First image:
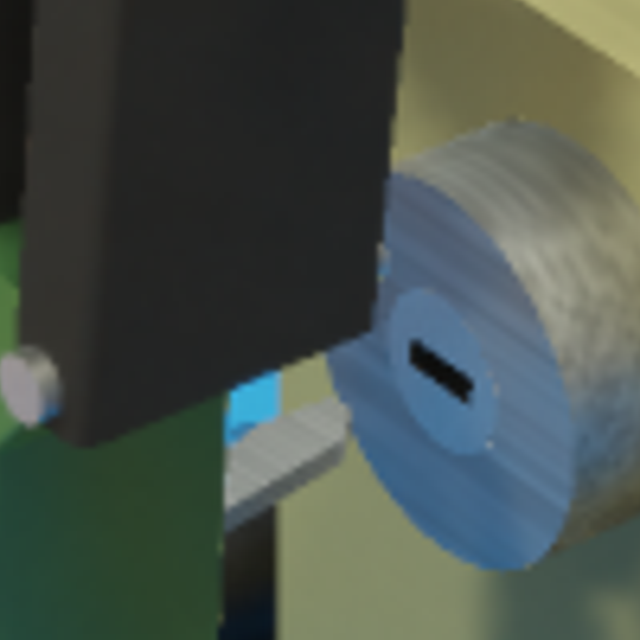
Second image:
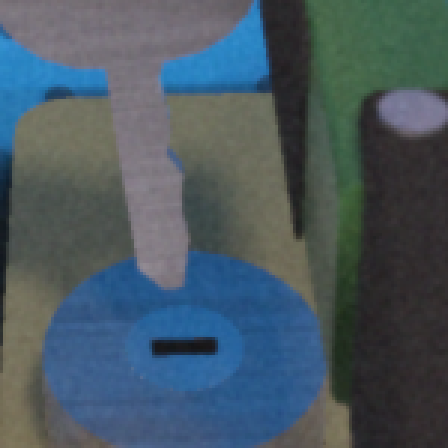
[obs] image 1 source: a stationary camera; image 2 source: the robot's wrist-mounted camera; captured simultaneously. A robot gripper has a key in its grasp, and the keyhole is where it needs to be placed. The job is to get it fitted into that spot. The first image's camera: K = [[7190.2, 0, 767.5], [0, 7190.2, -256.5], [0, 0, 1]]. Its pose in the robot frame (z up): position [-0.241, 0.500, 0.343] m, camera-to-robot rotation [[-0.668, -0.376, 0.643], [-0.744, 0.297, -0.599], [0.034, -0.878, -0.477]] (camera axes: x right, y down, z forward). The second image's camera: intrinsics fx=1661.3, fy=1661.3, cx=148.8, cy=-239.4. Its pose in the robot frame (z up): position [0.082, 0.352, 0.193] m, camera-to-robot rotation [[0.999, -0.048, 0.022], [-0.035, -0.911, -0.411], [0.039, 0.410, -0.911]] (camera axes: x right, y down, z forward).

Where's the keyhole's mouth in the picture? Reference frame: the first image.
[441, 372]

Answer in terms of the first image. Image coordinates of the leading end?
[340, 413]

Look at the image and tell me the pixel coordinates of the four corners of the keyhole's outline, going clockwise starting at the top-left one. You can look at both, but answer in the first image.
[411, 335], [472, 379], [472, 408], [411, 364]

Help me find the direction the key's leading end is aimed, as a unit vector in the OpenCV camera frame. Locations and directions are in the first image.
[0.68, -0.36, 0.64]

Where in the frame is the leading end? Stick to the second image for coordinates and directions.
[173, 281]

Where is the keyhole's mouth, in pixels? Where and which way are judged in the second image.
[184, 347]

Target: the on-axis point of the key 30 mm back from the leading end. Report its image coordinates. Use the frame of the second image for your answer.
[133, 32]

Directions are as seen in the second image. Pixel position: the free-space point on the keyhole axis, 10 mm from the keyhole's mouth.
[185, 273]

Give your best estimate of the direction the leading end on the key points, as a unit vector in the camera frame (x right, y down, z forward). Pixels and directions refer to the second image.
[0.13, 0.92, 0.38]

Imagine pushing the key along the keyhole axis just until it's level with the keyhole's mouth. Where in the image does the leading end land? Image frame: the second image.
[173, 355]

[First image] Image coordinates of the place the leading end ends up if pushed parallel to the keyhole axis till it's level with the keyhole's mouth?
[452, 366]

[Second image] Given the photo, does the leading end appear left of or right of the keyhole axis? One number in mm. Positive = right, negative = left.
-1

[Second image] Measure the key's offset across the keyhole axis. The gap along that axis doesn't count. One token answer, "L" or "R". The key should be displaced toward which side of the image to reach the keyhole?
R

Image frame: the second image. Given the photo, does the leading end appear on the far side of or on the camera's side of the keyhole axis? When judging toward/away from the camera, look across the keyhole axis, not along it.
Camera's side

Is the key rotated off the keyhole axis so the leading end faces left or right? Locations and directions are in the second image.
Right
